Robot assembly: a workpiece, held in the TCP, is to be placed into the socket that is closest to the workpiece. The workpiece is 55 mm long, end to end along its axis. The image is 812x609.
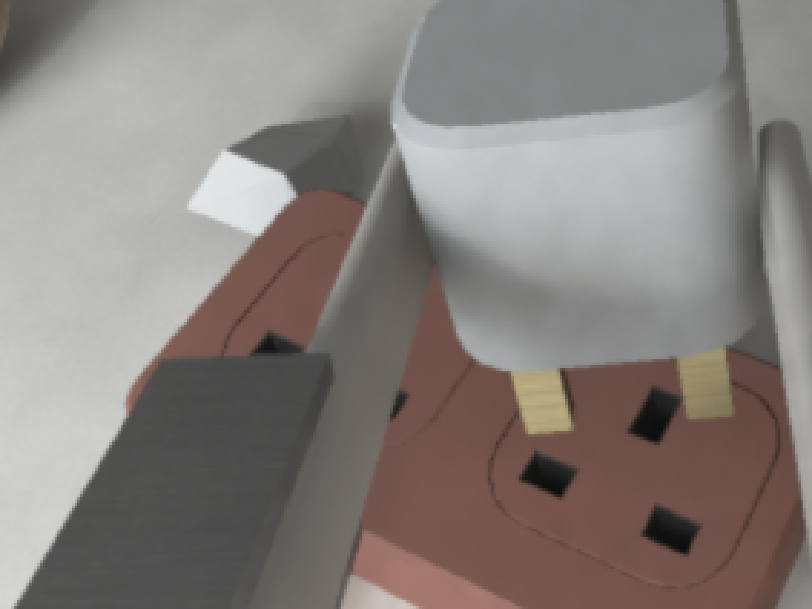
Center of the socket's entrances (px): (635, 451)
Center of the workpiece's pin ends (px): (631, 364)
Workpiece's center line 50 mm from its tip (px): (575, 76)
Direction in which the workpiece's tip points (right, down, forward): [0.12, 0.80, 0.59]
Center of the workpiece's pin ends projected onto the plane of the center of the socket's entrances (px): (639, 464)
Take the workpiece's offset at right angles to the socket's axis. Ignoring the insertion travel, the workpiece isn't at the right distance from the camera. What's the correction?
Move it farther from the camera.
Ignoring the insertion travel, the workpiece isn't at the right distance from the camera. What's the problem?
It's too close to the camera.
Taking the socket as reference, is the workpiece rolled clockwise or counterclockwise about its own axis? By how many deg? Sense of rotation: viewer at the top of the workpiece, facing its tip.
Counterclockwise, 27 deg
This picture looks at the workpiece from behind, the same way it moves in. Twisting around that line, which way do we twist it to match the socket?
Clockwise.
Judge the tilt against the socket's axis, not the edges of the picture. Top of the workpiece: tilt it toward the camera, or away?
Toward
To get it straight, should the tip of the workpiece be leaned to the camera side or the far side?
Lean it 13° to the far side.
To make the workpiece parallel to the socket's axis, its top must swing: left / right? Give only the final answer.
Right
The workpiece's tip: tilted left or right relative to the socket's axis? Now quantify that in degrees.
Right, 4 deg
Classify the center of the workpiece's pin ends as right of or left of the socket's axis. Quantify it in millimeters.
Right, 0.5 mm
